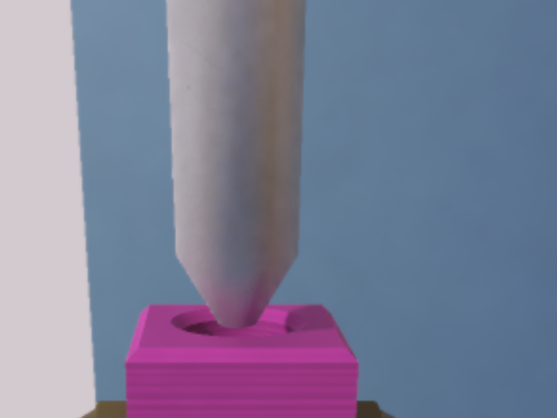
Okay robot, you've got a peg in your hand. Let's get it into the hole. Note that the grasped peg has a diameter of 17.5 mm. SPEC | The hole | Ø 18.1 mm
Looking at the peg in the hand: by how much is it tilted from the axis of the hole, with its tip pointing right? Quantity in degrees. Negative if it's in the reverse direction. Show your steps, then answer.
Tip at [237, 320]
30 mm back along its center line: [236, 108]
If it were straight, that would be at [239, 104]
The difference has a component of 3.2 px left
At about 7.43 px/mm, that's 3.2 / 7.43 = 0.4 mm
Its back end leans asin(0.4 / 30) = 1° that way, so its tip points right
Answer: 1

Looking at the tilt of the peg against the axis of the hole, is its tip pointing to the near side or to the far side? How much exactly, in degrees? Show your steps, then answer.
If it were straight, the peg would be seen about 78° from end-on
It's seen about 67° from end-on
Its back end leans 78 - 67 = 11° to the near side, so its tip points to the far side
Answer: 11° to the far side

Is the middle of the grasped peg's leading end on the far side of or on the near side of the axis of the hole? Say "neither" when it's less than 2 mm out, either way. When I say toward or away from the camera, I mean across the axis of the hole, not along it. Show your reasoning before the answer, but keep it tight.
Tip at [237, 320], hole at [238, 321]
Gap along the axis ≈ 2.0 mm
Pushed straight in, it lands at [237, 333]
Its miss has a component of 12.7 px to the near side
Scale that way ≈ 1.47 px/mm
Offset = 12.7 / 1.47 = 8.6 mm
Answer: Near side
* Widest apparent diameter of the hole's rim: 114 px
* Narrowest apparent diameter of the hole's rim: 25 px
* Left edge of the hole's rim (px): [181, 320]
